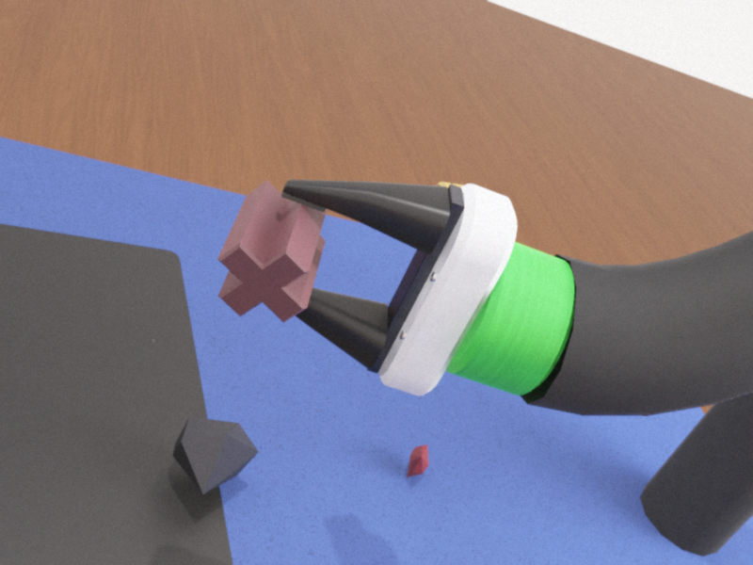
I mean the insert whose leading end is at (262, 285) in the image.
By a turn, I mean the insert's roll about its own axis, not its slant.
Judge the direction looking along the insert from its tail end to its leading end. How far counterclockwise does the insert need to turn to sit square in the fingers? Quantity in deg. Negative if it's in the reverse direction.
-28
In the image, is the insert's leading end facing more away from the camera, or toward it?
Toward
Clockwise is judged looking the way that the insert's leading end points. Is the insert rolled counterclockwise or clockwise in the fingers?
Counterclockwise
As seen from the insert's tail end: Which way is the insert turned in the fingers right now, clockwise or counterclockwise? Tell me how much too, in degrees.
Counterclockwise, 28°
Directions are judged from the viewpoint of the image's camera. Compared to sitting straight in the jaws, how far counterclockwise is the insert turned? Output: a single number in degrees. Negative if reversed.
-28
